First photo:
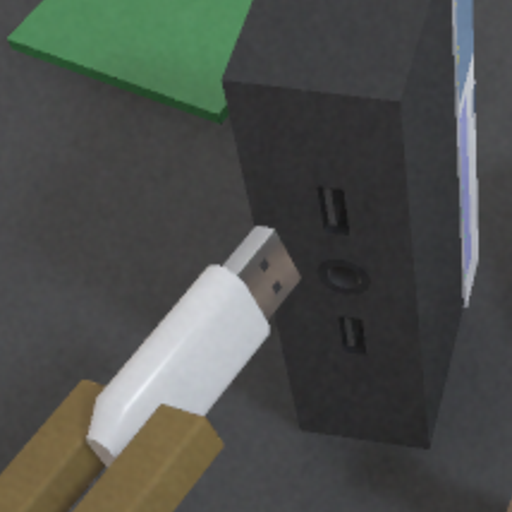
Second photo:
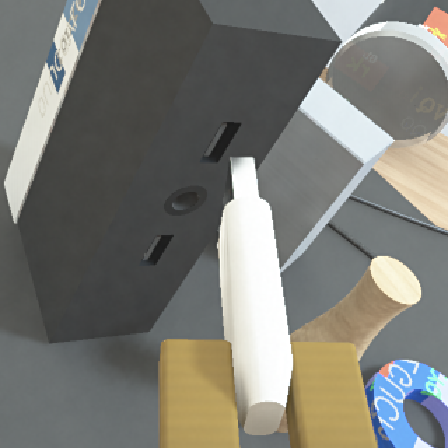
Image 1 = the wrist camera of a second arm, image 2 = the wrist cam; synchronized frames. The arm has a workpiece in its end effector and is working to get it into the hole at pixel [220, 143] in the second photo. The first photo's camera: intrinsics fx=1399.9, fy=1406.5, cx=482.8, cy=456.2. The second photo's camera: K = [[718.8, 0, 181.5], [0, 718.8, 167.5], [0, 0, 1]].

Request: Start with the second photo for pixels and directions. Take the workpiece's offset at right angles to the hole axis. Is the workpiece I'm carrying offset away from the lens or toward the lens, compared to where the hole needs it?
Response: It's offset toward the lens.

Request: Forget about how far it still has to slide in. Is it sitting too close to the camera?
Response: Yes

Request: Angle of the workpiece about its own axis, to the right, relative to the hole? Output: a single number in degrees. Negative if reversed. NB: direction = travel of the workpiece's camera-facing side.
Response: -18.9

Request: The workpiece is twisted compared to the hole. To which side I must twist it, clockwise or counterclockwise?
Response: Clockwise

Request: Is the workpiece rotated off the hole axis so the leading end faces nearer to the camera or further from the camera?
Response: further

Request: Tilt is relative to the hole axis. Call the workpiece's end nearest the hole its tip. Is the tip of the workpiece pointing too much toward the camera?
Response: No

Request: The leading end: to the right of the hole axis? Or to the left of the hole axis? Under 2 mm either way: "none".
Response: none

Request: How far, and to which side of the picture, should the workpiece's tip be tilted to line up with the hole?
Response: 15.0° to the left
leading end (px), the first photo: (279, 251)
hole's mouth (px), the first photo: (333, 211)
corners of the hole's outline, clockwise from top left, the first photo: (316, 186), (343, 189), (350, 235), (324, 232)
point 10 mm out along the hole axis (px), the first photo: (320, 252)
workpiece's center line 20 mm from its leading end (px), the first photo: (212, 333)
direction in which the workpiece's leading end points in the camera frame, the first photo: [0.50, -0.75, 0.44]
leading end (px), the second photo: (238, 179)
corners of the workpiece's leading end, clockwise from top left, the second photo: (230, 156), (253, 156), (245, 200), (222, 200)
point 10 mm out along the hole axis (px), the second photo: (238, 177)
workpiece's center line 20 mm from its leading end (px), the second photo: (246, 261)
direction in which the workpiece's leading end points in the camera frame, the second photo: [-0.02, -0.70, 0.71]
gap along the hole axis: 15.3 mm
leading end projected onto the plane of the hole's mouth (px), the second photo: (209, 123)
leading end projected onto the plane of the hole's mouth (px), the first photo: (301, 186)
